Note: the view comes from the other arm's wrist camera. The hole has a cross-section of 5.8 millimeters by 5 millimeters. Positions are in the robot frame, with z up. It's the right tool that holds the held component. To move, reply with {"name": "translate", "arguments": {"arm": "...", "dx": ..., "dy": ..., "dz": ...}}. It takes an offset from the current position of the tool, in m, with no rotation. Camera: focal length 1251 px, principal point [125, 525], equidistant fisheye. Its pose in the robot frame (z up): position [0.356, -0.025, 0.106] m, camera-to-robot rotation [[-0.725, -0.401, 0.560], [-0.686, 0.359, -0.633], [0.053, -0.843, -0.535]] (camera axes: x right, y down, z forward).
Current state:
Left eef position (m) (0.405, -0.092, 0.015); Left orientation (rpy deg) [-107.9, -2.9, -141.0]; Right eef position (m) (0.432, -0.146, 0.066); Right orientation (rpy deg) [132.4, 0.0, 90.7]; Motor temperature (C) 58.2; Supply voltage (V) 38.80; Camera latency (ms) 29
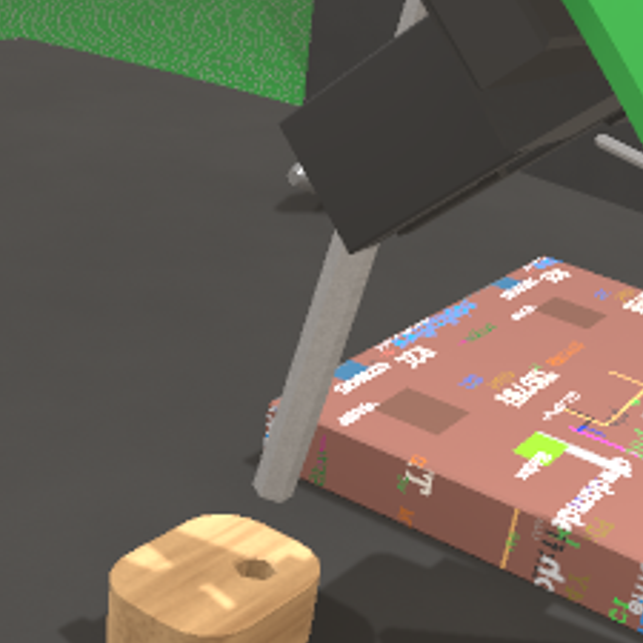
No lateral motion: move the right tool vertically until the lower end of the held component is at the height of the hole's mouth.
{"name": "translate", "arguments": {"arm": "right", "dx": 0.000, "dy": 0.000, "dz": -0.012}}
